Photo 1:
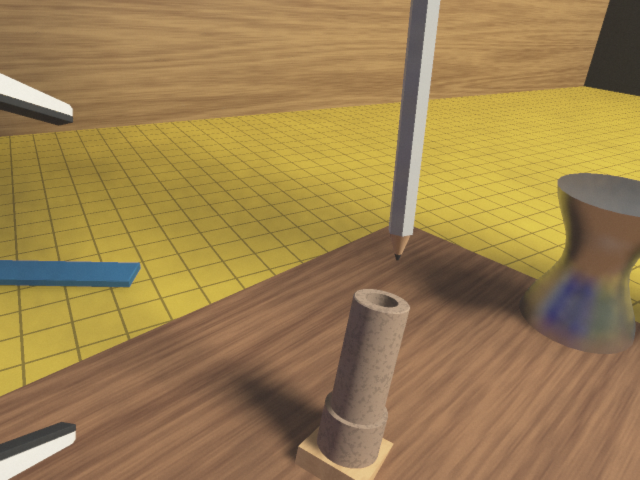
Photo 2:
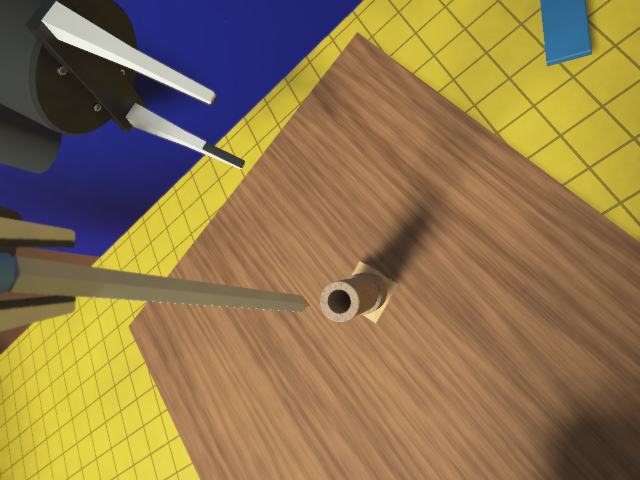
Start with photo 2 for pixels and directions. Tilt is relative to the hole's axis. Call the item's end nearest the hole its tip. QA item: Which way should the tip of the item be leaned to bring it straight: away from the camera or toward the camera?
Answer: The tip should be leaned 3° away from the camera.

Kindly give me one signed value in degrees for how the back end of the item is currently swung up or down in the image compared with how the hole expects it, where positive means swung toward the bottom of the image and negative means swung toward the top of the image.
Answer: -10°

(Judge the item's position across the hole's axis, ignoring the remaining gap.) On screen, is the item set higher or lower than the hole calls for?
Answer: higher

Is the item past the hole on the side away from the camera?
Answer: Yes

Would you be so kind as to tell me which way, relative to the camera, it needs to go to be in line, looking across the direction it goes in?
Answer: Toward the camera

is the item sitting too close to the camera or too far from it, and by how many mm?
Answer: too far from the camera, 8.8 mm
